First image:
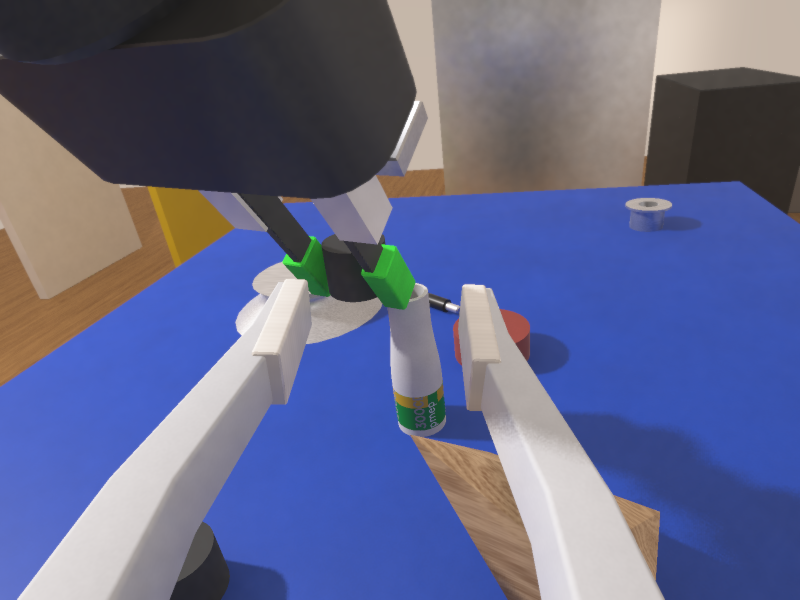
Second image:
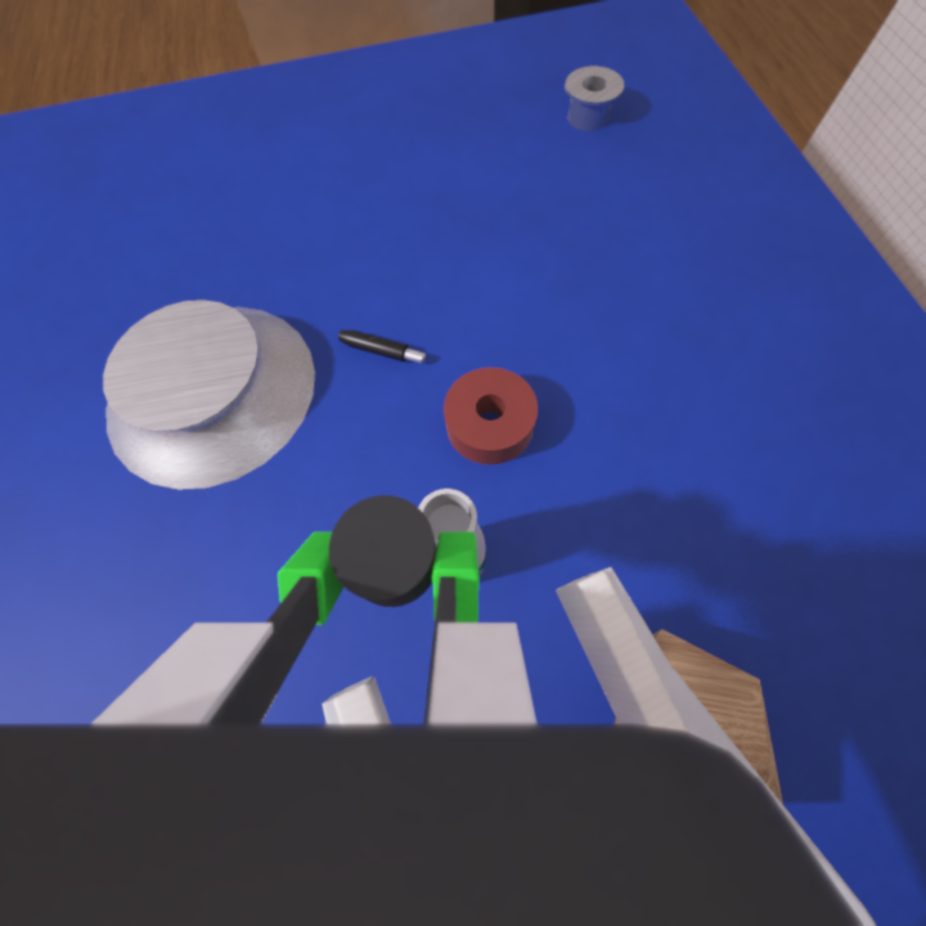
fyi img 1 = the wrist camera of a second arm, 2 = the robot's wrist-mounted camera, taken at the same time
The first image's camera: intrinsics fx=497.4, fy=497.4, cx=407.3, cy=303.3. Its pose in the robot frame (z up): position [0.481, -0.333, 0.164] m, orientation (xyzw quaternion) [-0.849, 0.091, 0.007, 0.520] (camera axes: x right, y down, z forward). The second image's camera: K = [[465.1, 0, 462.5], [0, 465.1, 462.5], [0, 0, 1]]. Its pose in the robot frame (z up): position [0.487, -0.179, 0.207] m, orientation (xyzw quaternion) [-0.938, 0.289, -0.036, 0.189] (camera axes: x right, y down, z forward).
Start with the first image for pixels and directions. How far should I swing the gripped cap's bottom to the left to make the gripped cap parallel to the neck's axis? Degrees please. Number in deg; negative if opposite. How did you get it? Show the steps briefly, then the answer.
Bottom at (359,288)
10 mm back along its center line: (356,265)
If it were straight, that would be at (355,265)
The difference has a component of 0.8 px to the right
At about 2.49 px/mm, that's 0.8 / 2.49 = 0.3 mm
Its rear end leans asin(0.3 / 10) = 2° that way, so its bottom points to the left
So: -2

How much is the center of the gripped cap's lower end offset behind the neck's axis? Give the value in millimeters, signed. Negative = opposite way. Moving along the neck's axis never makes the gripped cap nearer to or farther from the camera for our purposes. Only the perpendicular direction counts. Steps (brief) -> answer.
The first image: bottom at (359,288), neck at (406,291)
The second image: bottom at (393,560), neck at (446,517)
Let g be the gap along the axis, d the offset away from the first image's camera, and s the offset to the right in the first image
s ≈ -19.4 mm
In the first image it looks 3.8 mm out along the axis: 0.9 g + 0.44 d + 0.02 s = 3.8
In the second image it looks -7.6 mm out along the axis: 0.28 g + 0.93 d + 0.26 s = -7.6
Solving: g = 7.0 mm, d = -4.9 mm
So: -4.9

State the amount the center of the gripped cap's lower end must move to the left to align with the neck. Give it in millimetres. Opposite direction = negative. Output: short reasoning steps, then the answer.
Bottom at (359,288), neck at (406,291)
Gap along the axis ≈ 7.1 mm
Pushed straight on, it lands at (362,303)
Its miss has a component of 45.8 px to the left
Scale that way ≈ 2.36 px/mm
Offset = 45.8 / 2.36 = 19.4 mm
So: -19.4

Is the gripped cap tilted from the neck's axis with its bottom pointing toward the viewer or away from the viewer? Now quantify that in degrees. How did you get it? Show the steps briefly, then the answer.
If it were straight, the gripped cap would be seen about 65° from end-on
It's seen about 64° from end-on
Its rear end leans 65 - 64 = 1° toward the viewer, so its bottom points away from the viewer
So: 1° away

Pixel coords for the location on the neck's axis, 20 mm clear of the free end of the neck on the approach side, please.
(401,248)

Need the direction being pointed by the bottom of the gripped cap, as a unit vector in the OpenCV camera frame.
[0.07, 0.87, 0.48]

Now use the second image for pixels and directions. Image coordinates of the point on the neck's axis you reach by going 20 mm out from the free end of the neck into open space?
(440,496)

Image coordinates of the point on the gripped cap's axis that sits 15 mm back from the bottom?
(385,550)

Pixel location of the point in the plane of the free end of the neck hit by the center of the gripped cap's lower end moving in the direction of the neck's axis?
(398,565)
